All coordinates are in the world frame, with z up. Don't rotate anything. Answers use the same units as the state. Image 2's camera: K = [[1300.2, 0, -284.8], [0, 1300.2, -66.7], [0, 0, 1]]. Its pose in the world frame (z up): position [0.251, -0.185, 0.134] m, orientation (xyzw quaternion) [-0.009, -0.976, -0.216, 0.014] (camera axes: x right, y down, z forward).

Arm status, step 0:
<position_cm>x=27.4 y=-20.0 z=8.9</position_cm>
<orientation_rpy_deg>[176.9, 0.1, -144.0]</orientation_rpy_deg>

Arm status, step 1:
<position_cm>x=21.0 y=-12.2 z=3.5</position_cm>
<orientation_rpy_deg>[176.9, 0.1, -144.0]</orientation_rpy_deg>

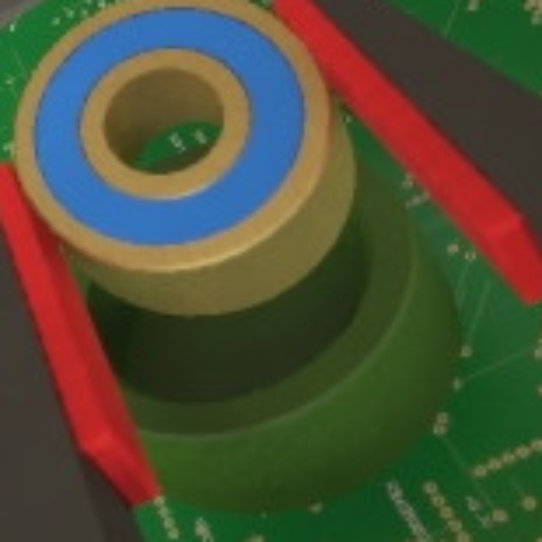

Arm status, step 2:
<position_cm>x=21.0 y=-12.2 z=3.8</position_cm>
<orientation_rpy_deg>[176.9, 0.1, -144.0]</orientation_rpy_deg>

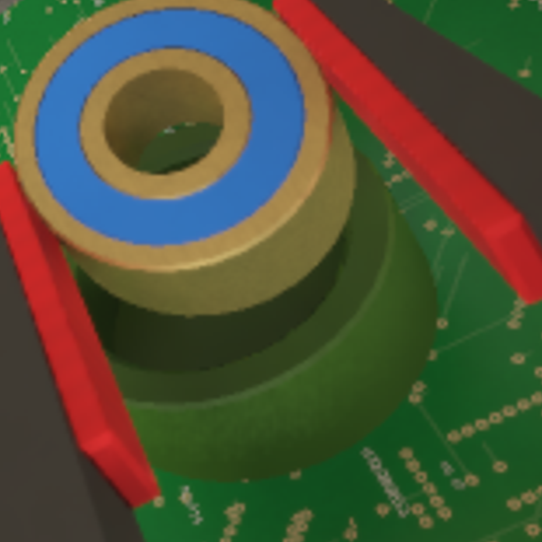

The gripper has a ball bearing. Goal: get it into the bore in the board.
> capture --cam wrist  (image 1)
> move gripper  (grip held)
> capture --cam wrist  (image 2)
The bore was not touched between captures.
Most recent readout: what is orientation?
[176.9, 0.1, -144.0]

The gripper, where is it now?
x=21.0 y=-12.2 z=3.8

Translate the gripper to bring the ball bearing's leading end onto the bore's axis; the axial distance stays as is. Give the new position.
x=21.3 y=-12.0 z=3.4
